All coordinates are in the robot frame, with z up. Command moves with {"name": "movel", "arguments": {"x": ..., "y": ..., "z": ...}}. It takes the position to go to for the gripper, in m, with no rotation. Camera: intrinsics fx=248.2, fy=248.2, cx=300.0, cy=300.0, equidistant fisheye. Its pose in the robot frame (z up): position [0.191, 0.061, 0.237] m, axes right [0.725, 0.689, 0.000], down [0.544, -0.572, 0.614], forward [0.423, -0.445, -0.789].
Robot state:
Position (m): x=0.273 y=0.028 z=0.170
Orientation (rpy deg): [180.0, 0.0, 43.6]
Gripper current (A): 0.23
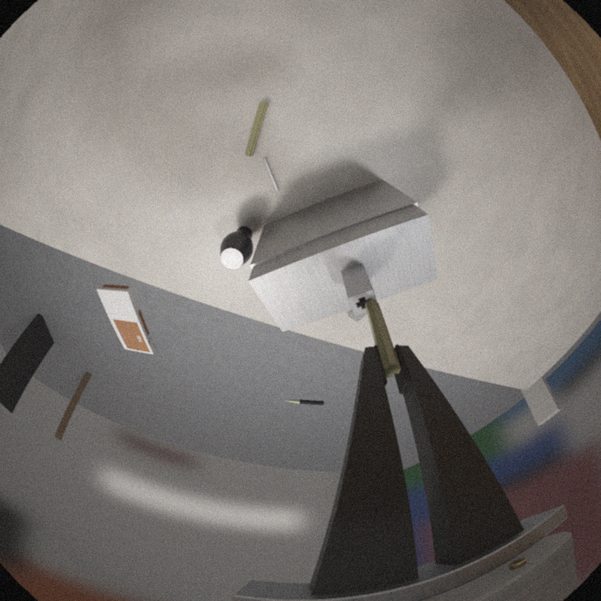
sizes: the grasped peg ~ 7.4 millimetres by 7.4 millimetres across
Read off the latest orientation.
[180.0, 0.0, 43.6]
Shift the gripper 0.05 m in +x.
{"name": "movel", "arguments": {"x": 0.323, "y": 0.028, "z": 0.170}}
